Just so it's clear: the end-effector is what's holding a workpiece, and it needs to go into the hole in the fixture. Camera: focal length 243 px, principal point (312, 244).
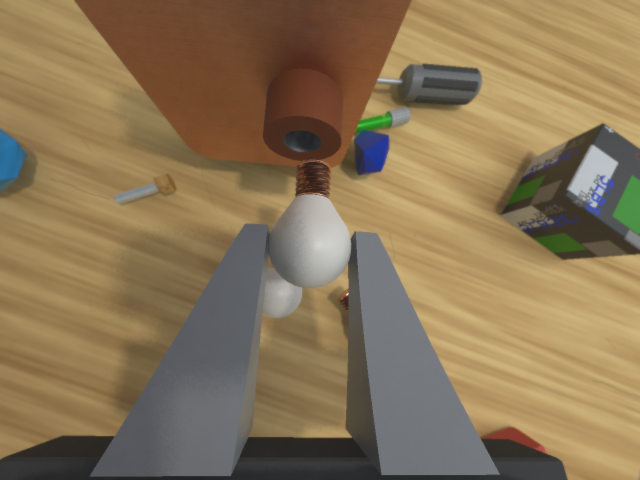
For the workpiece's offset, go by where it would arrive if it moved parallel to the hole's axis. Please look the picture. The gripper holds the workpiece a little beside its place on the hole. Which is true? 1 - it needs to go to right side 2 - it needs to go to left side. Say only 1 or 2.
2
